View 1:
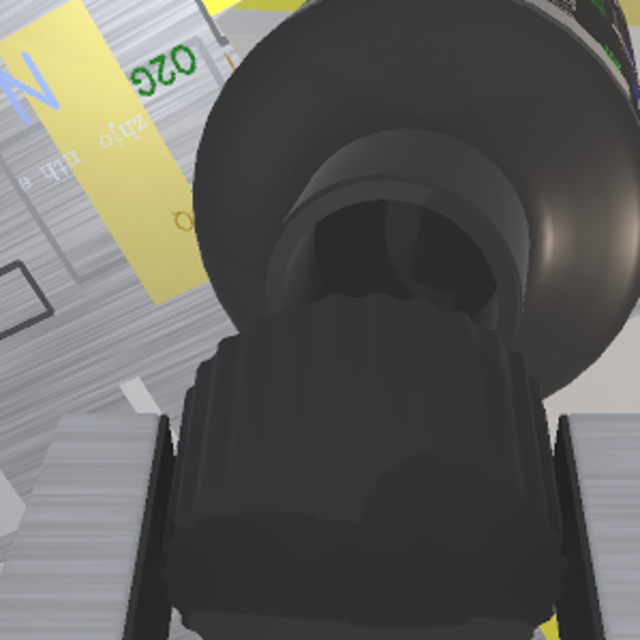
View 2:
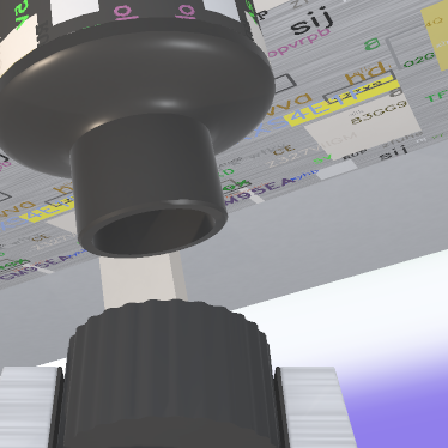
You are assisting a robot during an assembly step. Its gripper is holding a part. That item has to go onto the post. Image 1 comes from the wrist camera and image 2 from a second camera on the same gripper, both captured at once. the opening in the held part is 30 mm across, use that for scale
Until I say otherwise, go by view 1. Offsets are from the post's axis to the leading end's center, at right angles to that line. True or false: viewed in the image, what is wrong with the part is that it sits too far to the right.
True

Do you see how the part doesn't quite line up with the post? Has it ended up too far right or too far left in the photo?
It's ended up too far right.

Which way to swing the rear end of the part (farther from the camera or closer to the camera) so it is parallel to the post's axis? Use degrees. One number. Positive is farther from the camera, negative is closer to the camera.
-14

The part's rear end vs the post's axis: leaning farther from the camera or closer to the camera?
Farther

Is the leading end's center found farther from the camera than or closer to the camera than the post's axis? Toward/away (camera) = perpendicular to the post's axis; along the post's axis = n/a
Farther
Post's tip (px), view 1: (389, 303)
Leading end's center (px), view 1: (364, 430)
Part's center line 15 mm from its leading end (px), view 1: (364, 559)
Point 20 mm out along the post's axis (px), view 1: (359, 387)
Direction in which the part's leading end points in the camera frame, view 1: [0.00, -0.70, 0.71]
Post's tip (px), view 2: (154, 233)
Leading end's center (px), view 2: (168, 352)
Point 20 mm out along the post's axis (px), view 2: (171, 341)
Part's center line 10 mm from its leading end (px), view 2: (168, 413)
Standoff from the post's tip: 2.2 cm
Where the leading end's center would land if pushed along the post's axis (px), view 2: (149, 228)
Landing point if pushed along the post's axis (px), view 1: (396, 331)

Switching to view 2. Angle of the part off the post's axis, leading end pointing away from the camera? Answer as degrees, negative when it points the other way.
18

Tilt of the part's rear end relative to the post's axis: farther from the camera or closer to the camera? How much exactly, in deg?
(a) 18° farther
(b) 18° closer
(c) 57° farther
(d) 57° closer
b

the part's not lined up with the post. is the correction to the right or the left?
to the right

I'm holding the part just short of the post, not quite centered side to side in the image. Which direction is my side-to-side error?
Leftward.
